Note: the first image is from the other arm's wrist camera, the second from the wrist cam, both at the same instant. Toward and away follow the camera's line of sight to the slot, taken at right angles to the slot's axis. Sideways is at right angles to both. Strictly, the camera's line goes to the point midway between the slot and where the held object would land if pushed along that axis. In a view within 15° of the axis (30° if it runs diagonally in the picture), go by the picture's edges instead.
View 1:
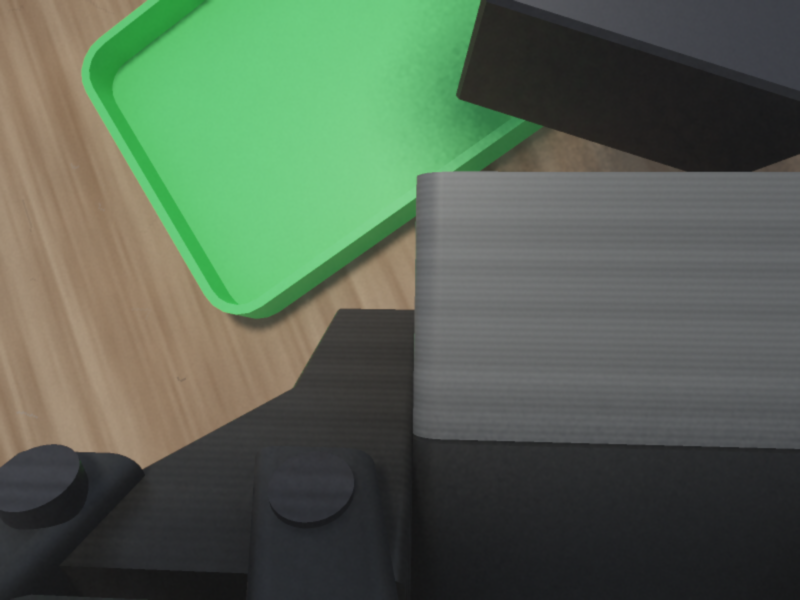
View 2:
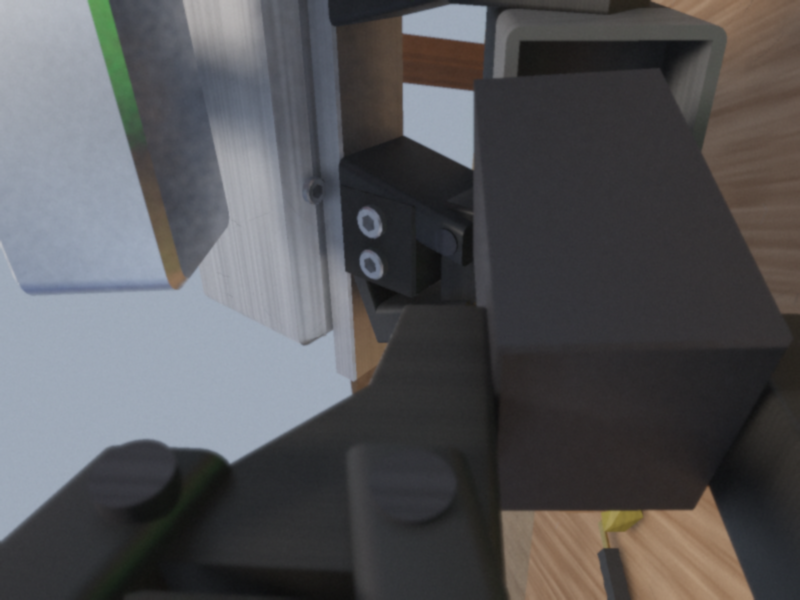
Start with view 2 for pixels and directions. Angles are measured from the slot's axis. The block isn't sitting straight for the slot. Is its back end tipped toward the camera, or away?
Away

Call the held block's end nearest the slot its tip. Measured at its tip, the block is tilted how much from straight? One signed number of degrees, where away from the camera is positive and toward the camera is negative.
-15°

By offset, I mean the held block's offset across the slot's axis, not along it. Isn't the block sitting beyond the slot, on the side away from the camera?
No

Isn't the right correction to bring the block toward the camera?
No

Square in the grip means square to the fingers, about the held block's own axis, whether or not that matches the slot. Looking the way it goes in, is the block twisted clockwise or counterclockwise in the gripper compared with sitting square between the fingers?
It's twisted counterclockwise in the gripper.

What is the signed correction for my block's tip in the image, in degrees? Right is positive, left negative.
-8°

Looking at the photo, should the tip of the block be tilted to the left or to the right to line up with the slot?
To the left.

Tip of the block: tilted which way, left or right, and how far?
8° to the right

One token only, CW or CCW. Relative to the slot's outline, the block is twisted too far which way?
CCW

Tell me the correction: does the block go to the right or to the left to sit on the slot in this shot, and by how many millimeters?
To the right, 5 millimeters

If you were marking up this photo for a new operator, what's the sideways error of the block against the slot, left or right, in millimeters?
Left, 5 mm

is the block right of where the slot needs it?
no
